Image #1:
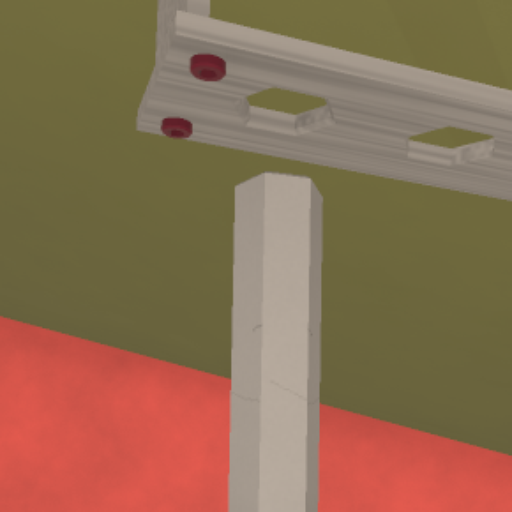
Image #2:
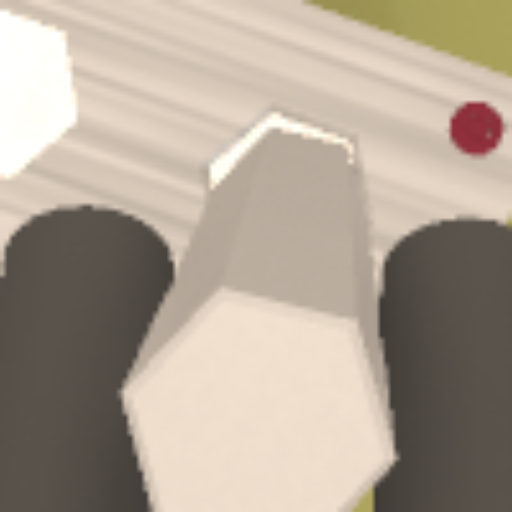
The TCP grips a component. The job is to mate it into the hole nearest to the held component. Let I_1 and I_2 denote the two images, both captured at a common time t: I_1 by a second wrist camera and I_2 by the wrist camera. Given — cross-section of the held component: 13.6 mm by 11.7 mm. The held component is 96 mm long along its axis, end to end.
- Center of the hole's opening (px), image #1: (285, 113)
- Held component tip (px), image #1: (279, 188)
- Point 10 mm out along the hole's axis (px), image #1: (282, 179)
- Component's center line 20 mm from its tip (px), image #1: (277, 318)
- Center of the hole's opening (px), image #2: (286, 196)
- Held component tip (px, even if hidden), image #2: (292, 202)
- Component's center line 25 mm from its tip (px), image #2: (286, 239)
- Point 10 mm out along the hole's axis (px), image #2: (288, 199)
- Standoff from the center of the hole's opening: 11.5 mm
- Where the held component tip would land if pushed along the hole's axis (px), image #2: (290, 198)
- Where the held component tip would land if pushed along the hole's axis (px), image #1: (283, 112)
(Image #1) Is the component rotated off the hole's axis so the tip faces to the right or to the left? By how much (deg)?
Left, 2°
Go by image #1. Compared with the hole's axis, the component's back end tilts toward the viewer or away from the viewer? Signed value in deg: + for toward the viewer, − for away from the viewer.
5
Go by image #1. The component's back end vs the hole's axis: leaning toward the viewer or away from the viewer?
Toward
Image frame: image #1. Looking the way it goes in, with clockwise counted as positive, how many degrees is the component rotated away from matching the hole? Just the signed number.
-6
